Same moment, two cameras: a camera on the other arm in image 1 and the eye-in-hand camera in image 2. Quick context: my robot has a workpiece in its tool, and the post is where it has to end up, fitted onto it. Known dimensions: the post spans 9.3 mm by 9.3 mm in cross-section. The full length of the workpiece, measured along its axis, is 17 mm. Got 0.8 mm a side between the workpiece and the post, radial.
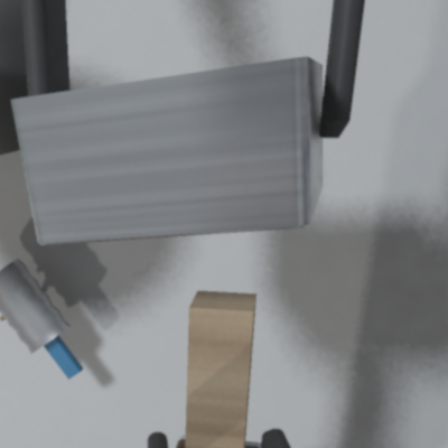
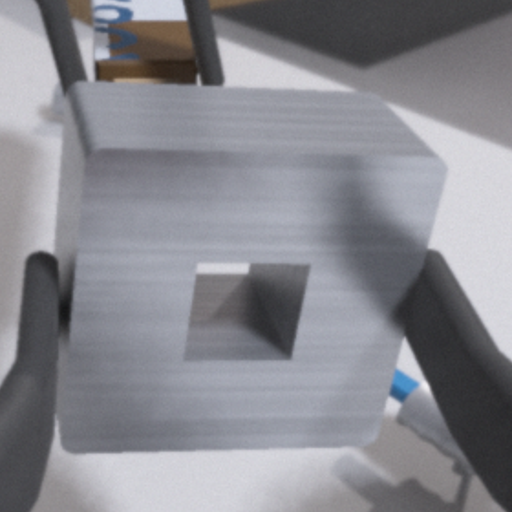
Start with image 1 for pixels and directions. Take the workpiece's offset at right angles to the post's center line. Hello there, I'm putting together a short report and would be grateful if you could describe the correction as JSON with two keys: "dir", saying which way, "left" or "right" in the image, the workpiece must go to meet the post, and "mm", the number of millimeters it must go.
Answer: {"dir": "right", "mm": 5}
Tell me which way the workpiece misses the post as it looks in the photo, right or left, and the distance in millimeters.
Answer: Left, 5 millimeters
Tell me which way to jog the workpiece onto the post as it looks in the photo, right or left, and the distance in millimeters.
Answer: Right, 5 millimeters
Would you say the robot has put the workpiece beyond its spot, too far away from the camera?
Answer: No
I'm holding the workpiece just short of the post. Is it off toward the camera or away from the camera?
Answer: It's off toward the camera.
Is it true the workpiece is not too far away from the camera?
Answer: Yes
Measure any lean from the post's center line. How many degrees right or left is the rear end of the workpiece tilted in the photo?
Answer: 7° left.
